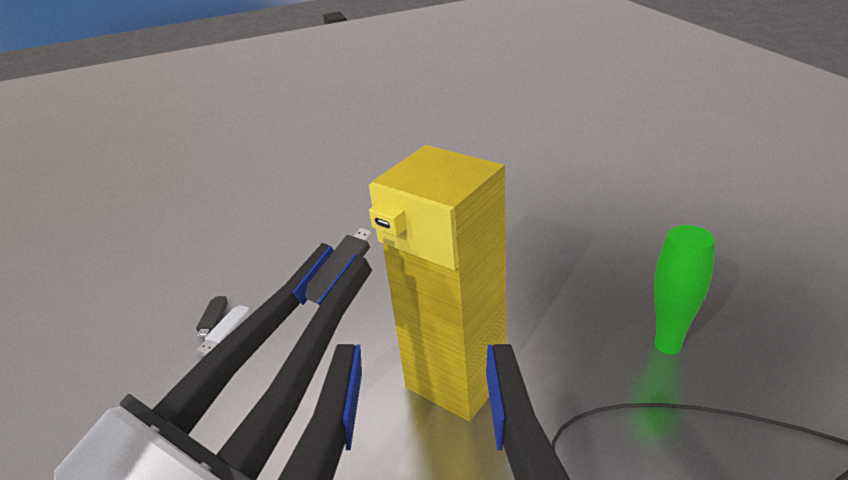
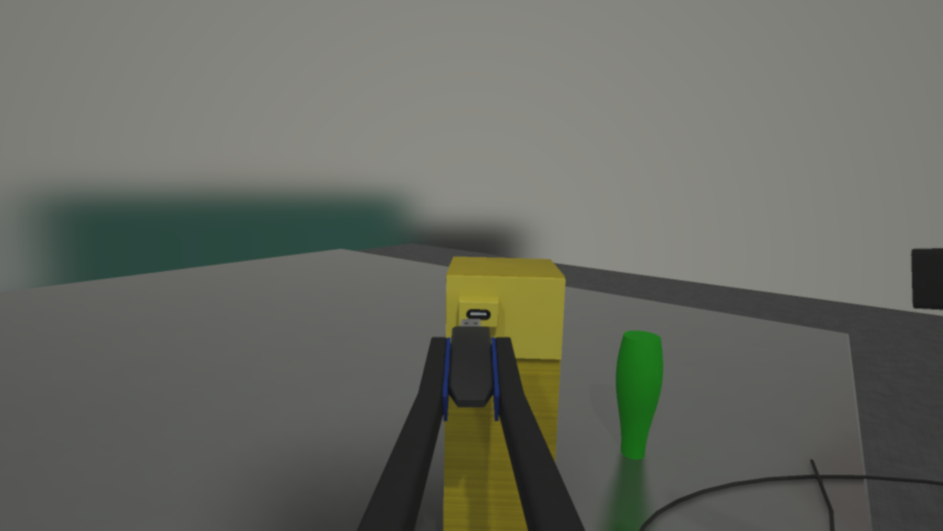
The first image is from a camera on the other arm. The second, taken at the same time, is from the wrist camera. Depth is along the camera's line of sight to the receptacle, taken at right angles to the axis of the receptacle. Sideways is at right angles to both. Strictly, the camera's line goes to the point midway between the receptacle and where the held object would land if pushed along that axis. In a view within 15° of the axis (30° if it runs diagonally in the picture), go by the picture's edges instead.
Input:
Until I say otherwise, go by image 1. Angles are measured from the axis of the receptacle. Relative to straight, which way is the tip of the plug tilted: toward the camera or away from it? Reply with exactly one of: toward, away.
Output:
toward
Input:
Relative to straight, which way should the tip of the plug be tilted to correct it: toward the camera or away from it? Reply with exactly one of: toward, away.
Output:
away
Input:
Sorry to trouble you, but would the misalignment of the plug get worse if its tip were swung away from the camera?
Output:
No
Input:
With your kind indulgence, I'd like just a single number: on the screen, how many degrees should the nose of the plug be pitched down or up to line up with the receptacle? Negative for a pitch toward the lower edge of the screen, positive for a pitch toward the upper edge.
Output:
-14°
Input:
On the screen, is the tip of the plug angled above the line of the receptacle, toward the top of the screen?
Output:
Yes
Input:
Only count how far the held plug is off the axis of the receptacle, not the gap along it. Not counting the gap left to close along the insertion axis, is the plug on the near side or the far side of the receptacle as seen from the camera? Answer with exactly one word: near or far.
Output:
far
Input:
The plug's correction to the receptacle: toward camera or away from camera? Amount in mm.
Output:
Toward camera, 2.2 mm.
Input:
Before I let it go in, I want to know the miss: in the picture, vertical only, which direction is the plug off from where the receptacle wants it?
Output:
Up
